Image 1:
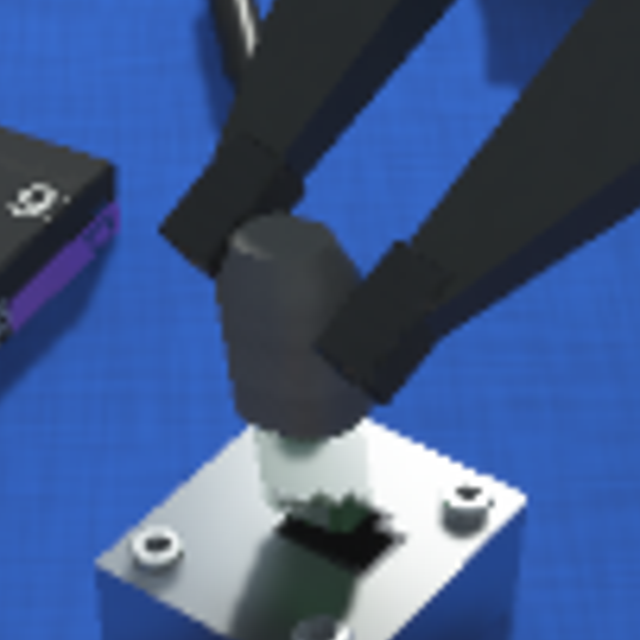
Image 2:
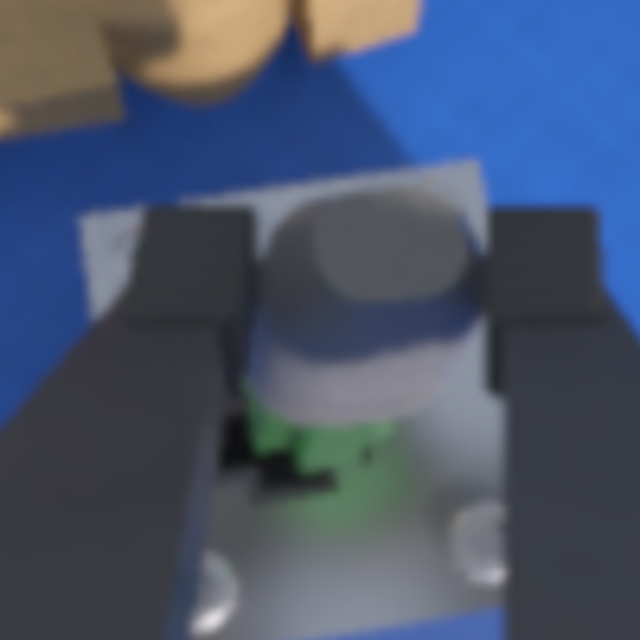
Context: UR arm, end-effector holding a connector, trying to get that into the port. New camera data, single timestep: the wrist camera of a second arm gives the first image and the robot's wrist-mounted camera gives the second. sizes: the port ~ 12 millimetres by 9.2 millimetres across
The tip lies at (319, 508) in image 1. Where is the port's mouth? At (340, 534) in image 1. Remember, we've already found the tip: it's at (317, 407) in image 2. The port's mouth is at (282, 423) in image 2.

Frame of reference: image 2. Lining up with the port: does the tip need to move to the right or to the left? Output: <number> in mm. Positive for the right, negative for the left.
-3.1
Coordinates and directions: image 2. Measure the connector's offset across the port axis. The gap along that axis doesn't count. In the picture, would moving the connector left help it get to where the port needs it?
Yes
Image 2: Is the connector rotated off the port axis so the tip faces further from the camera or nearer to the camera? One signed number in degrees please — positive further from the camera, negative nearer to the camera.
-1
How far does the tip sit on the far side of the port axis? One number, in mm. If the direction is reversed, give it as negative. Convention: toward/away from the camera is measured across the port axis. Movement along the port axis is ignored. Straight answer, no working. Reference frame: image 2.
0.4
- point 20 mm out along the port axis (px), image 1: (343, 406)
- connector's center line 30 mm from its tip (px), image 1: (289, 293)
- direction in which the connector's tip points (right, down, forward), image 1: [0.15, 0.70, 0.70]
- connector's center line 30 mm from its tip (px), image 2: (374, 279)
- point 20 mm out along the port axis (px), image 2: (276, 348)
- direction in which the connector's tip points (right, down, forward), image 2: [-0.21, 0.40, 0.89]
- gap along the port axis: 2.7 mm
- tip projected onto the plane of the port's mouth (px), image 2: (317, 416)
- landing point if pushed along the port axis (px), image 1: (319, 524)
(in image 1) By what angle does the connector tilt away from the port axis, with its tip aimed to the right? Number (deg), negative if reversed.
7
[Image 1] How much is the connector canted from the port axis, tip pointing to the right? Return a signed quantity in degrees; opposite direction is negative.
7
